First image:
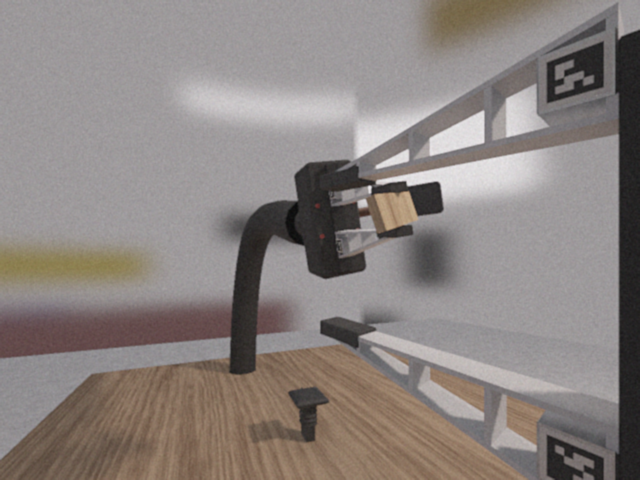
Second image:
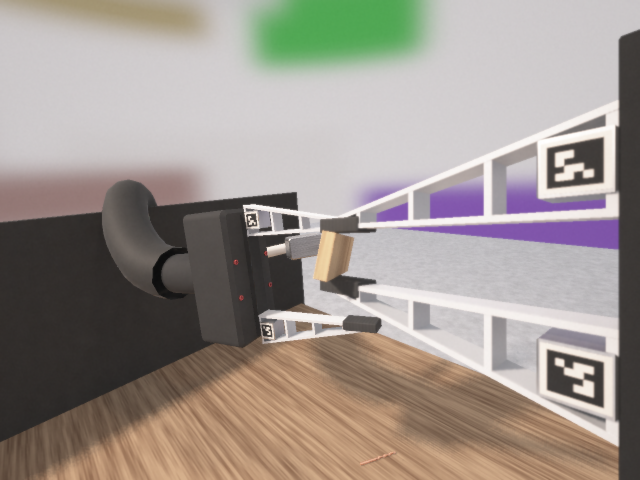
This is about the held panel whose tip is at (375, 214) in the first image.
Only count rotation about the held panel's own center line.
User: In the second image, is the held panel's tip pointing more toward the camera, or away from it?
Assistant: Away
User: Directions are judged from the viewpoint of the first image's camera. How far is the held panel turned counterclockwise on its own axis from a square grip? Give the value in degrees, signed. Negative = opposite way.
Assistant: 11.2
